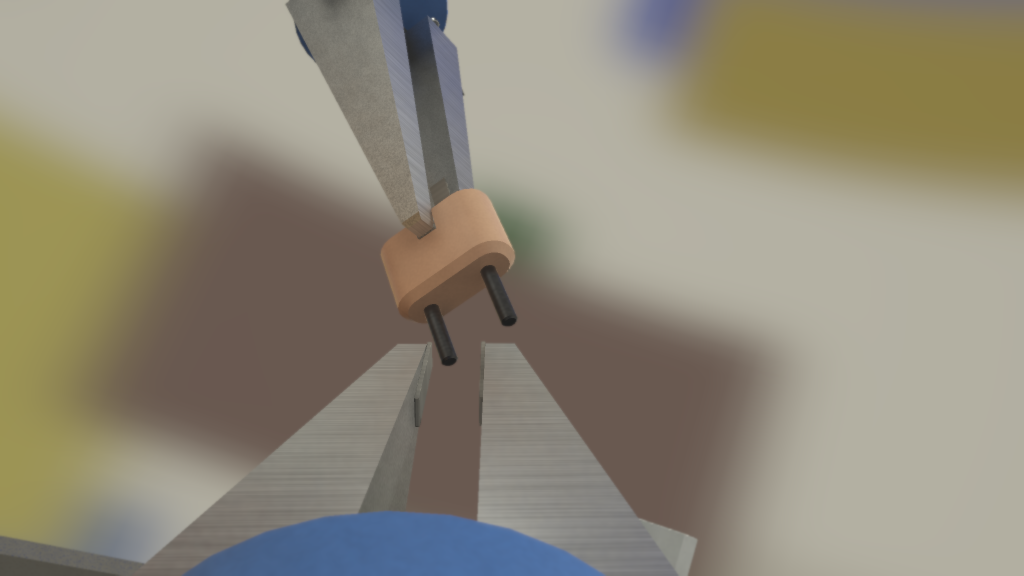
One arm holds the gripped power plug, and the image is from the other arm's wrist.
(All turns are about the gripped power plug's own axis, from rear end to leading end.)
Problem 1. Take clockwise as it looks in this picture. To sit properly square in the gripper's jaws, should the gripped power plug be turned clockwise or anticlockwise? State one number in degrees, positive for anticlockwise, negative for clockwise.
2
